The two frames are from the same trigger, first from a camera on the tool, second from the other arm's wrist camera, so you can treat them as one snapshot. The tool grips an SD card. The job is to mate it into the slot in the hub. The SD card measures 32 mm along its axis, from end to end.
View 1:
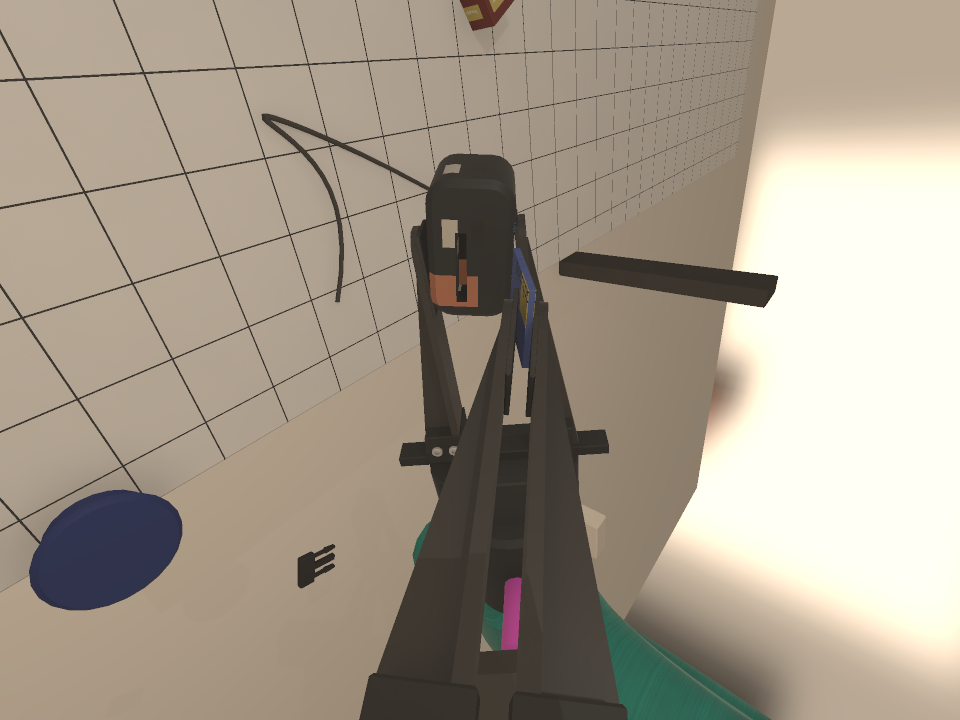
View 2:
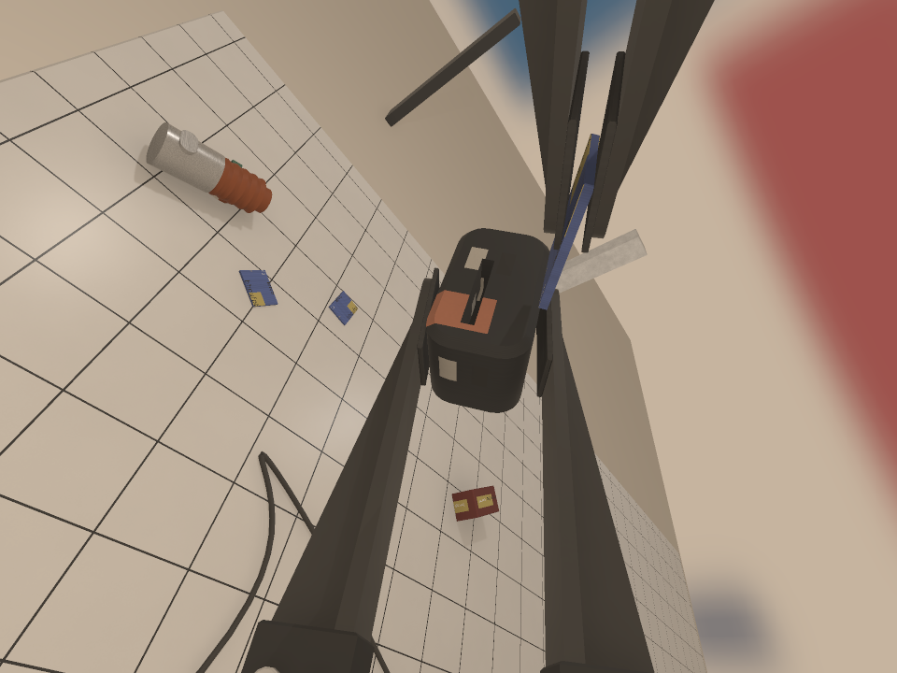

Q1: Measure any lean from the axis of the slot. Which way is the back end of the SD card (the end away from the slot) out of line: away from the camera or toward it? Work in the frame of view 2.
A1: Away from the camera

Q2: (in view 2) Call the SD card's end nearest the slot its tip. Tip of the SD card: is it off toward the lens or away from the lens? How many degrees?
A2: Toward the lens, 5°

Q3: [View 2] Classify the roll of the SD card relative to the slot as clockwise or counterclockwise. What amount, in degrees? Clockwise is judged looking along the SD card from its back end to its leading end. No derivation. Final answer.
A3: 0°

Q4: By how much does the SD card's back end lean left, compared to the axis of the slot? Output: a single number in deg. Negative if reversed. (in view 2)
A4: -6

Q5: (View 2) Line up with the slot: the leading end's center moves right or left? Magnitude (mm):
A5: Left, 17.9 mm

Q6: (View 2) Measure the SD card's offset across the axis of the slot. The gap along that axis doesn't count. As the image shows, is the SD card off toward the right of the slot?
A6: Yes

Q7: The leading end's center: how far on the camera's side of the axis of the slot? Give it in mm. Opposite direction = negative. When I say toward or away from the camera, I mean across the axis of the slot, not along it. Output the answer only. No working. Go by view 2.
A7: 1.5

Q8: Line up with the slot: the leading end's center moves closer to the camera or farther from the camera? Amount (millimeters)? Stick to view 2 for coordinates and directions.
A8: Farther, 1.5 mm
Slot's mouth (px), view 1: (461, 269)
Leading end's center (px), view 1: (514, 283)
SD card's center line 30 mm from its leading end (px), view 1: (527, 327)
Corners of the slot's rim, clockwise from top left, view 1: (454, 233), (466, 233), (466, 302), (456, 301)
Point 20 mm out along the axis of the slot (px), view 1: (456, 299)
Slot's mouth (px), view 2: (478, 289)
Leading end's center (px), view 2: (548, 278)
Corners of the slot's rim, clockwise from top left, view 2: (482, 258), (494, 260), (474, 325), (460, 322)
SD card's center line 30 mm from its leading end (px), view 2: (589, 166)
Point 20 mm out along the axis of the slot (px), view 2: (481, 231)
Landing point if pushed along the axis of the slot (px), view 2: (543, 301)
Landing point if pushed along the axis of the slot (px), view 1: (513, 271)
